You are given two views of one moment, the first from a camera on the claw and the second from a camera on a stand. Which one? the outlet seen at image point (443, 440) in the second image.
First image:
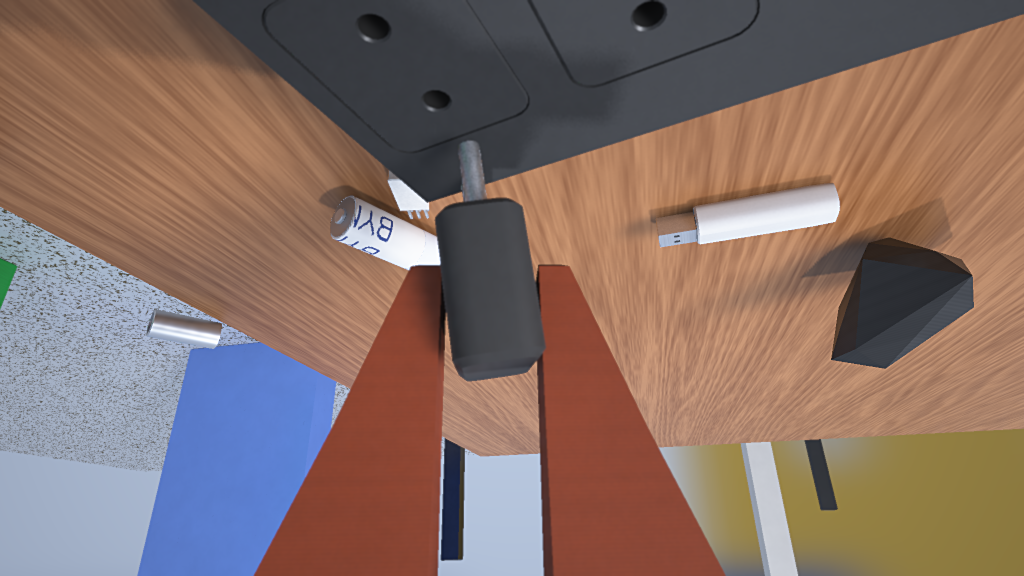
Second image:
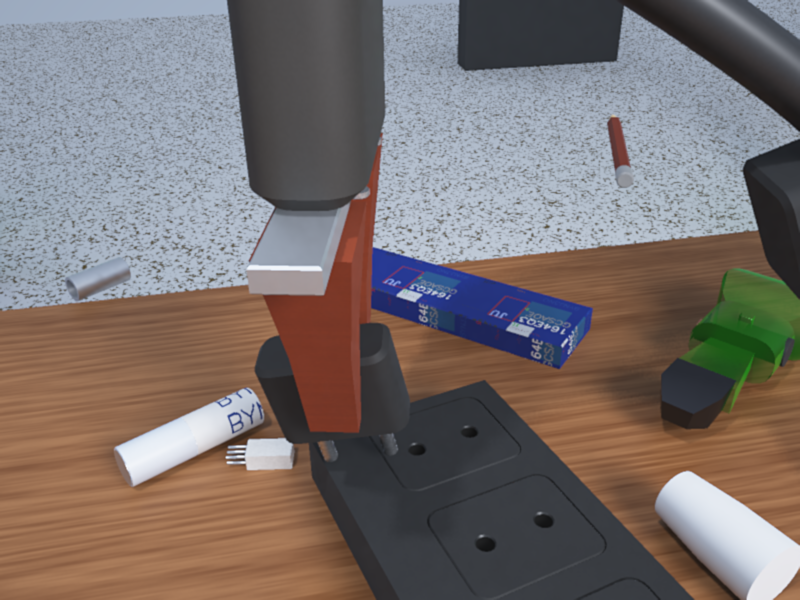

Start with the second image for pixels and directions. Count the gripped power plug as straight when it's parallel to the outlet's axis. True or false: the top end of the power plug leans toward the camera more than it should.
True

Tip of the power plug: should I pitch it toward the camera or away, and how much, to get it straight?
Toward, 7°

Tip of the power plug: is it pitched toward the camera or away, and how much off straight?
Away, 7°

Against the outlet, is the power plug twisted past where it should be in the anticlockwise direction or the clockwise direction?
clockwise

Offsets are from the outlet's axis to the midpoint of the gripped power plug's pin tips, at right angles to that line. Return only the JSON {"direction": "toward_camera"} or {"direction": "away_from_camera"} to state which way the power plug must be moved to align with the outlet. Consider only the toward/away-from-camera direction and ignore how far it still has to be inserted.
{"direction": "away_from_camera"}

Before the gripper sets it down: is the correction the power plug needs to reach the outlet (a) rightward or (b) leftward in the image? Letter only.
a

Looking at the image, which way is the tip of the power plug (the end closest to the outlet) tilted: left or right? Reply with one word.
right
